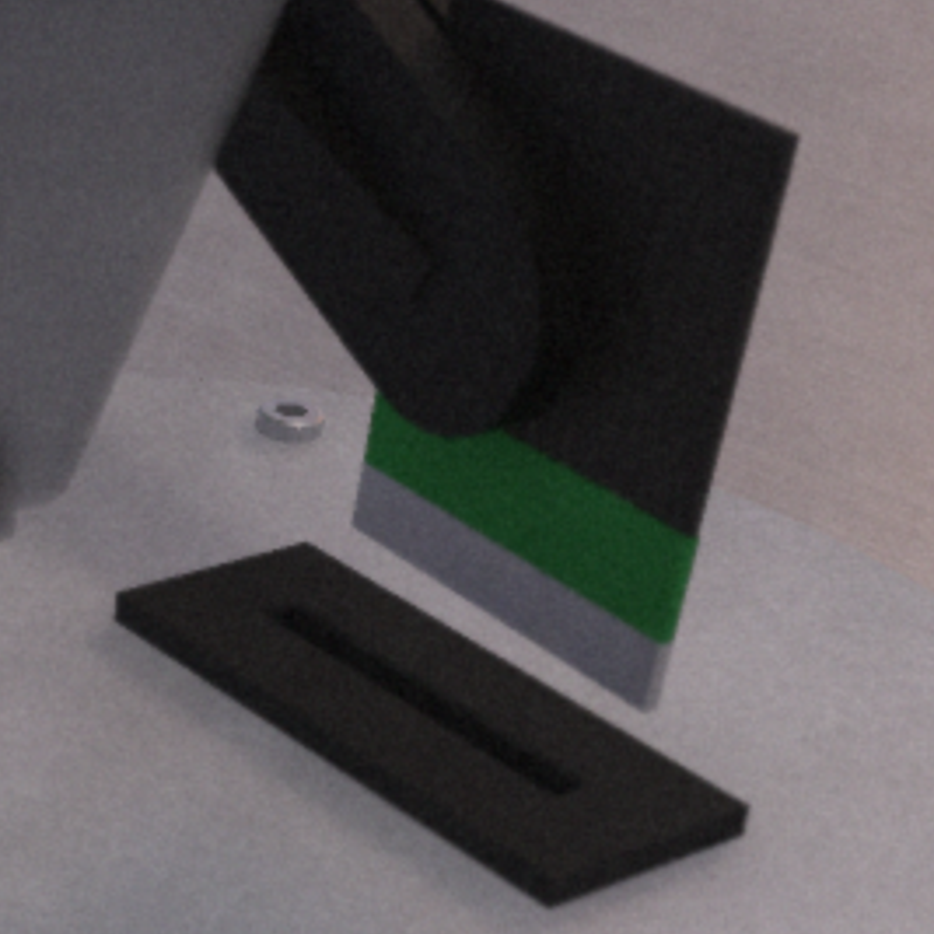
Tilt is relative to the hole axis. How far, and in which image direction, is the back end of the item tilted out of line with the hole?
3° to the right
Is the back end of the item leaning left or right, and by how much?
Right, 3°
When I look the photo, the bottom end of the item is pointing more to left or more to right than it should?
left
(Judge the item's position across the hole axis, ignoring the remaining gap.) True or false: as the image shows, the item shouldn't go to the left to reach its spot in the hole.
False
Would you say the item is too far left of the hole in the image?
No
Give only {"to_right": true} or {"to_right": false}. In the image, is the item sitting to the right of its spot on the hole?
{"to_right": true}
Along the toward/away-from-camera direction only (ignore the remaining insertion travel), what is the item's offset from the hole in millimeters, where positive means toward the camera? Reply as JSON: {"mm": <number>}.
{"mm": 3.3}
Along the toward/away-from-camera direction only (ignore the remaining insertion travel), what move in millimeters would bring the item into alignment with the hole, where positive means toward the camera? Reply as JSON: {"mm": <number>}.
{"mm": -3.3}
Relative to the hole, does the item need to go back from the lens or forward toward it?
Back from the lens, 3.3 mm.
